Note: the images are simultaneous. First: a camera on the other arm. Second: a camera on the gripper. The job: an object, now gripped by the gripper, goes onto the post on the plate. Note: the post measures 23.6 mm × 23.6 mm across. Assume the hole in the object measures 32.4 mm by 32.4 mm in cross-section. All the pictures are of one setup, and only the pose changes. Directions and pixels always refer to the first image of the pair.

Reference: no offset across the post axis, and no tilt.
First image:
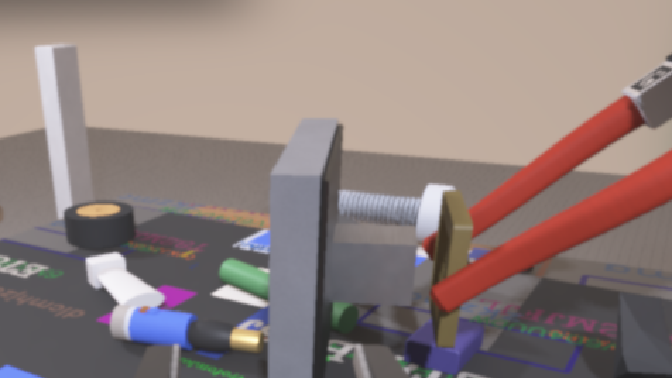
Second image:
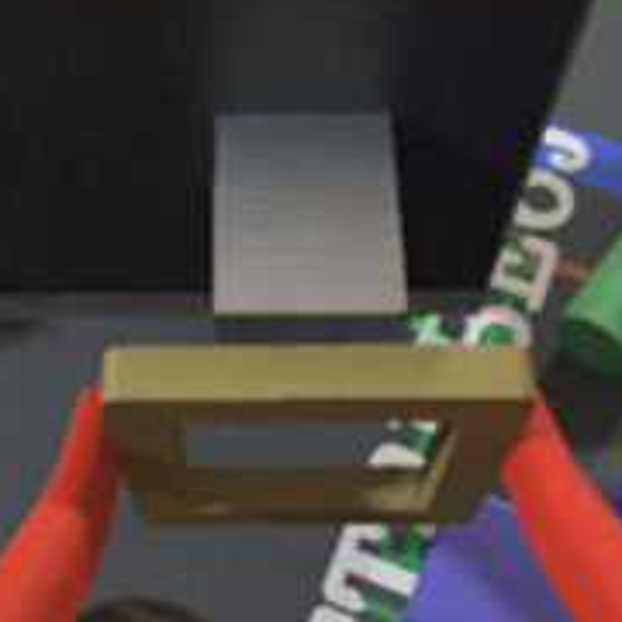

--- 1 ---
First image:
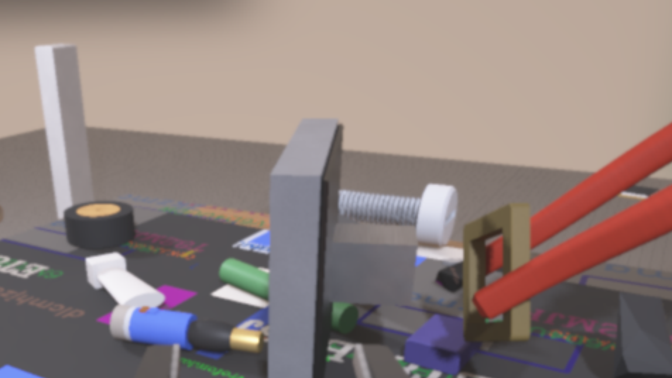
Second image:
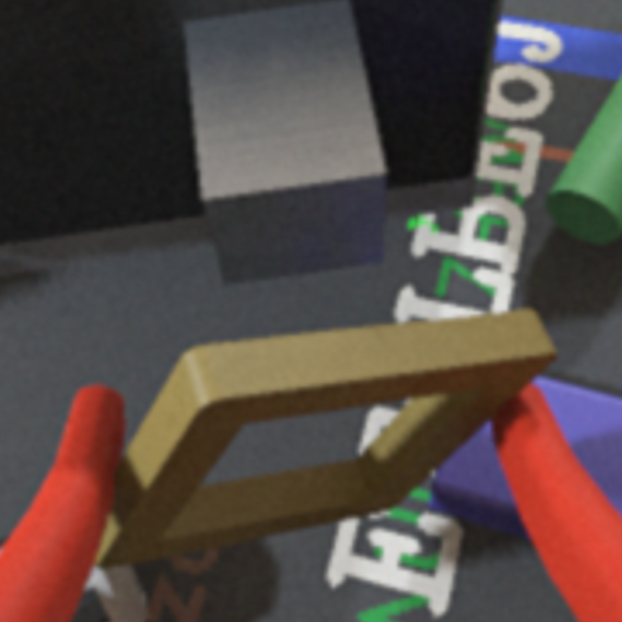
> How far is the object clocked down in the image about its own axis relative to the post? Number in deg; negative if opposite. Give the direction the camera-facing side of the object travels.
-26.4
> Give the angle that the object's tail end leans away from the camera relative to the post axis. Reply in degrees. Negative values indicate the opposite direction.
11.3
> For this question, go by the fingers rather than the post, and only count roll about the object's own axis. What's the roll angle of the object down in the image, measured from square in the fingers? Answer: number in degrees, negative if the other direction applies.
-21.6
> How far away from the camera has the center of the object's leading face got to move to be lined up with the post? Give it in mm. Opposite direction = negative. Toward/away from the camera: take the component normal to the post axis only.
2.4
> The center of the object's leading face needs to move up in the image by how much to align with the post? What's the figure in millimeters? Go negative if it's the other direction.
3.6

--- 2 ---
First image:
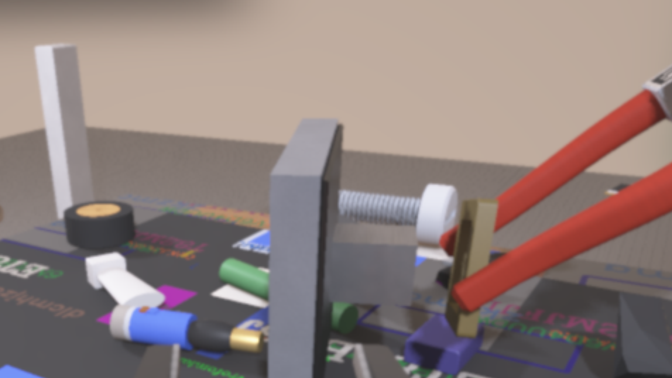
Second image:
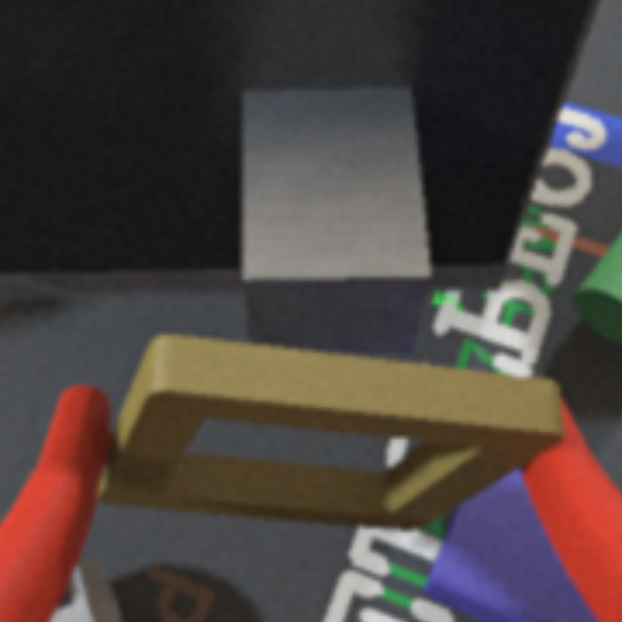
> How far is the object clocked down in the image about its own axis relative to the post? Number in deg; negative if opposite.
-15.4
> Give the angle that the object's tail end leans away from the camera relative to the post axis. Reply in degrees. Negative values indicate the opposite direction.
-0.9
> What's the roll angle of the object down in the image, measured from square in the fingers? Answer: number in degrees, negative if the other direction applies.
-14.3
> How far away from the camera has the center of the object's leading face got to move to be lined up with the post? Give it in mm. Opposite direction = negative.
4.9
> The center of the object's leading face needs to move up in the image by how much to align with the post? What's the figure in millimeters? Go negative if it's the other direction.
-1.1
